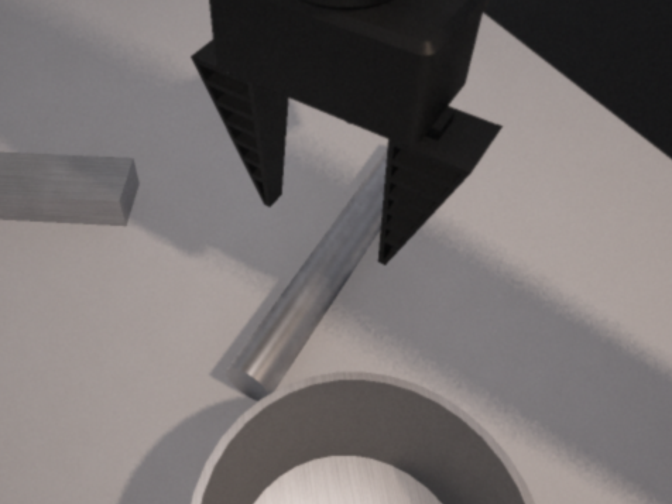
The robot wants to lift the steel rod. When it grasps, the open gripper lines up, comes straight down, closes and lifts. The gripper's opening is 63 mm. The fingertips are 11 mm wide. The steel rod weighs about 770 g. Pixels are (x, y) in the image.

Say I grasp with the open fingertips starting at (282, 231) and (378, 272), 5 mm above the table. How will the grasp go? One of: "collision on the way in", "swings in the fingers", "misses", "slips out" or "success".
success
